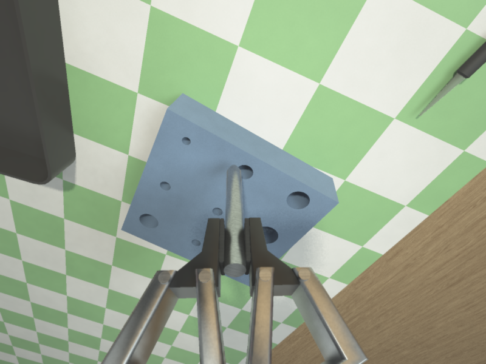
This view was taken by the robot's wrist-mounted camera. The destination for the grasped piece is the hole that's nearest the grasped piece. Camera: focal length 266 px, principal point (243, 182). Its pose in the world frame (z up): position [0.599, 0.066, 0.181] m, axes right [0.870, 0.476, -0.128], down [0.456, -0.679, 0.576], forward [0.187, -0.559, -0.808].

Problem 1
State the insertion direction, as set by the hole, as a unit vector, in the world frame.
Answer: [0.00, 0.00, -1.00]
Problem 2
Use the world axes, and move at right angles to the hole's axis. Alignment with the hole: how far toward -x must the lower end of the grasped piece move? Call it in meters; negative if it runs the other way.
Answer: -0.0092
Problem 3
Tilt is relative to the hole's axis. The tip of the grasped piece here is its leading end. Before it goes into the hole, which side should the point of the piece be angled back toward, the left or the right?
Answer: It should be angled back toward the right.
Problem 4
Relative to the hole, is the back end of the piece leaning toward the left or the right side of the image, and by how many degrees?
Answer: Toward the right side, 9 degrees
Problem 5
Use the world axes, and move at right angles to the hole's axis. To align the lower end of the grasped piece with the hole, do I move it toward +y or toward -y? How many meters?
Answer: -y, 0.0044 m
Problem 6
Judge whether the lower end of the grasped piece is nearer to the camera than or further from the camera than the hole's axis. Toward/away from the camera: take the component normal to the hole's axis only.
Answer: nearer
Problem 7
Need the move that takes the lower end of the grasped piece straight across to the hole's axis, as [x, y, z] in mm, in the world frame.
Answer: [9.2, -4.4, 0.0]
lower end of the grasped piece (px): (233, 167)
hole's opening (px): (244, 172)
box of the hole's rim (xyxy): [236, 164, 253, 179]
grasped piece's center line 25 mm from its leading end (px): (234, 191)
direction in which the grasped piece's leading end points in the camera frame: [-0.03, -0.58, 0.81]
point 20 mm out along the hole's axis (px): (240, 189)
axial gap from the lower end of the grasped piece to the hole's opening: 0.0084 m
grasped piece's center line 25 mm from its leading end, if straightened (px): (226, 191)
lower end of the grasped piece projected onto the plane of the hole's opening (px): (235, 161)
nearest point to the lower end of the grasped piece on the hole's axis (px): (243, 179)
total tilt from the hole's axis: 9 degrees
